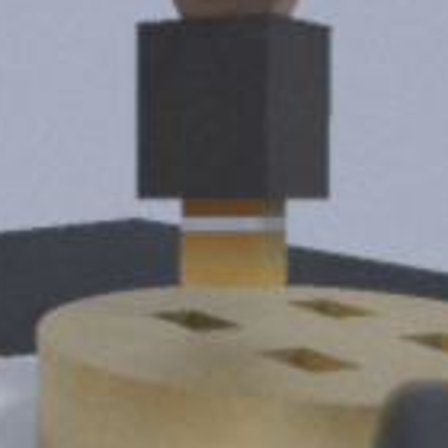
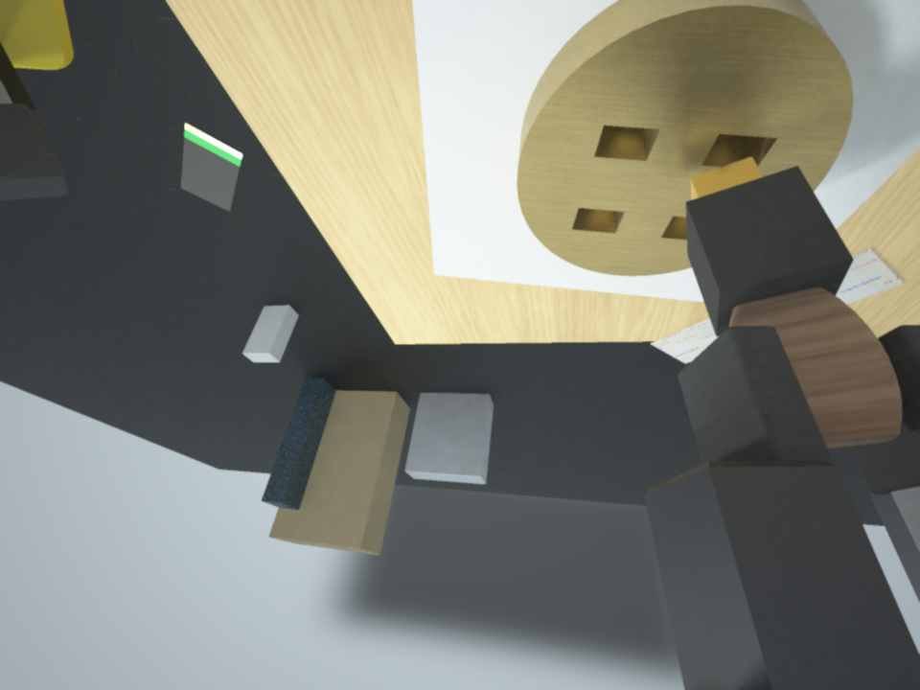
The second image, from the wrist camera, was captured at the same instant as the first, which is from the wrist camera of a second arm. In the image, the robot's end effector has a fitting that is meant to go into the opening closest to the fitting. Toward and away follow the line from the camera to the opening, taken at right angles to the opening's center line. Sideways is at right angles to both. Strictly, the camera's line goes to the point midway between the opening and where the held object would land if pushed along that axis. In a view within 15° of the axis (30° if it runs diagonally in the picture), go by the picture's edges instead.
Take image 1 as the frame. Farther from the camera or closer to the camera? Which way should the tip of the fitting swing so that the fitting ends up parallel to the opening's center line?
farther
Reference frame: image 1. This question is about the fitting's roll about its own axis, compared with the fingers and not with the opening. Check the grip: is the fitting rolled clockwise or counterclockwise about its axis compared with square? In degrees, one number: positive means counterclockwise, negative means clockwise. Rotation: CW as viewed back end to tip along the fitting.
27
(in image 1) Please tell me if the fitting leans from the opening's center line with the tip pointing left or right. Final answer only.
right
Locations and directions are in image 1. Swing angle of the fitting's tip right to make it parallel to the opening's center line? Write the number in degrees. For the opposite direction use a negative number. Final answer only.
-3
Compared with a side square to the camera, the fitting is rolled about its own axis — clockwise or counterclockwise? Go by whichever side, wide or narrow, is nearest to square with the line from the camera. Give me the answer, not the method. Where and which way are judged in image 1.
clockwise
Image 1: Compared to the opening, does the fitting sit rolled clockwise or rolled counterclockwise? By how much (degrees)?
27° counterclockwise
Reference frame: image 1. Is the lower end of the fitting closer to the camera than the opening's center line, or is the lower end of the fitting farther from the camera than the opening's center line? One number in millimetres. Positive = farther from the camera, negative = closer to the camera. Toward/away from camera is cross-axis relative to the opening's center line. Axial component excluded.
-0.5
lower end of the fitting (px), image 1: (233, 286)
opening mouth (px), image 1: (195, 320)
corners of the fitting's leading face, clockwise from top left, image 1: (183, 286), (208, 284), (283, 286), (258, 288)
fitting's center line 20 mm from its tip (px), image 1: (234, 139)
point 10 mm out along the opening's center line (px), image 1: (199, 249)
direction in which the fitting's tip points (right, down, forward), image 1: [0.00, 0.99, 0.15]
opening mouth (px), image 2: (738, 152)
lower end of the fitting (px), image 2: (719, 179)
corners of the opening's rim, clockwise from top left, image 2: (719, 133), (777, 138), (755, 169), (701, 165)
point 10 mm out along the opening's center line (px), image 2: (747, 179)
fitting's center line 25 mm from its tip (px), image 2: (756, 261)
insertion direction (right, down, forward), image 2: [0.13, -0.85, 0.51]
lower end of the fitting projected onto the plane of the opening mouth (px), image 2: (715, 165)
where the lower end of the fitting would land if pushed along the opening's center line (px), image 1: (230, 322)
